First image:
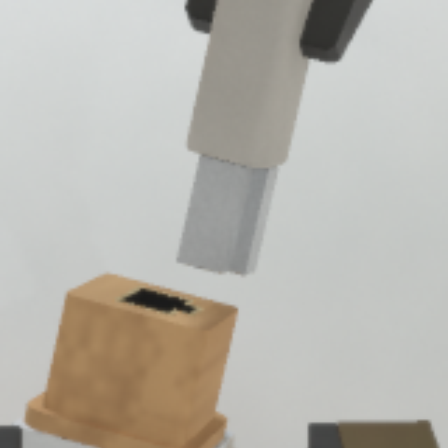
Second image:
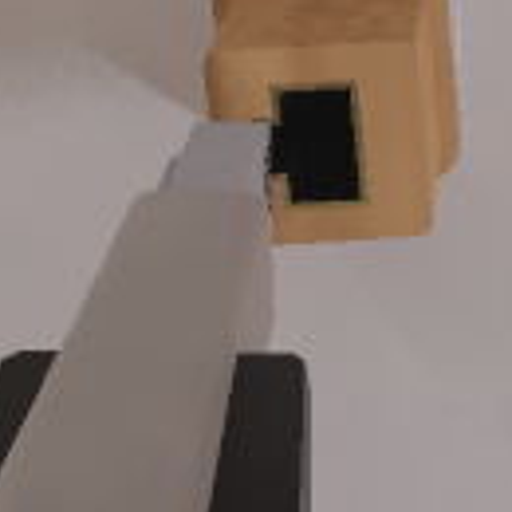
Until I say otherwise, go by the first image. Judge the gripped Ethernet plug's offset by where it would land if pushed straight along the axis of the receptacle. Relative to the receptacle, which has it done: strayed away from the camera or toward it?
toward
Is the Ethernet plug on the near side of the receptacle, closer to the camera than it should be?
Yes
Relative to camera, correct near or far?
Far
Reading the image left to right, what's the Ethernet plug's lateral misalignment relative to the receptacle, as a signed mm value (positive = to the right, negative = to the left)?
+6.5 mm
